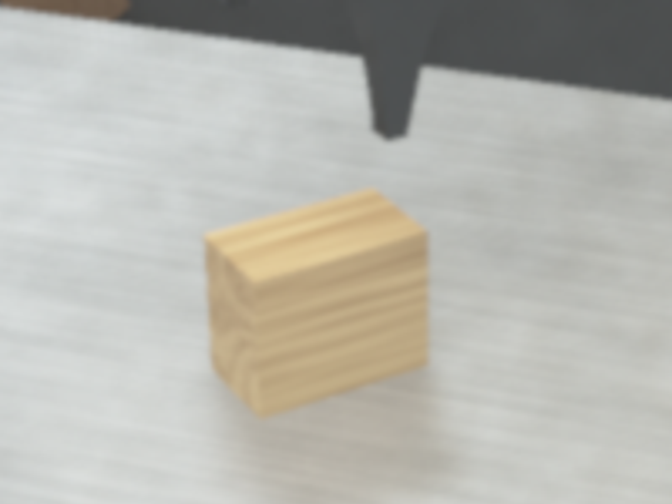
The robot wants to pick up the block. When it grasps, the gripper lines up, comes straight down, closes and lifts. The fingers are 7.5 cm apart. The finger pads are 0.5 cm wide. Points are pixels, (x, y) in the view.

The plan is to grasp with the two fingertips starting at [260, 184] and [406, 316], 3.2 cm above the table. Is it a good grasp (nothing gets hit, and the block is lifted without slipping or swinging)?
Yes
